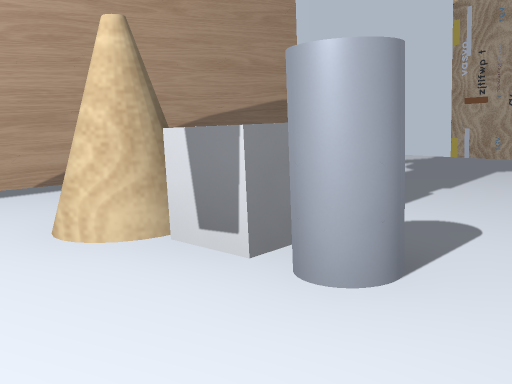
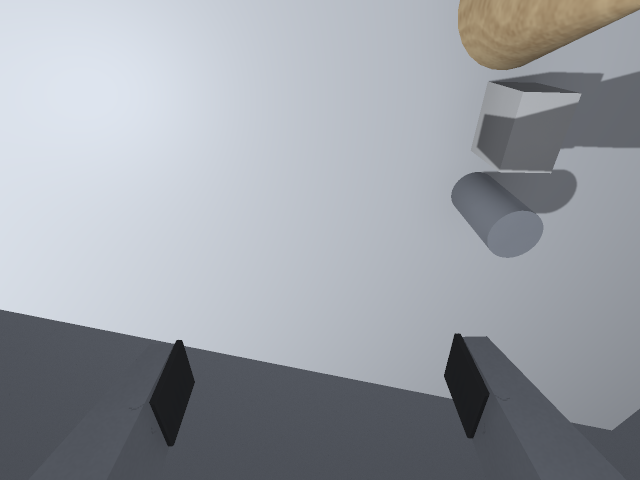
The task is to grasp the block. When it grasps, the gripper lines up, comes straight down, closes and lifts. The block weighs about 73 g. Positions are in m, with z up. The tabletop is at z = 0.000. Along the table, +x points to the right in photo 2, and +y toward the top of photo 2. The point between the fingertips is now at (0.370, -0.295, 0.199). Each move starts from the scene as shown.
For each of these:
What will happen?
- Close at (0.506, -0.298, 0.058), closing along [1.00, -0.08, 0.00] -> The fingers miss it, and close on air.
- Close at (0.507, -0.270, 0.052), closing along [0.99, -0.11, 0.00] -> The fingers miss it, and close on air.
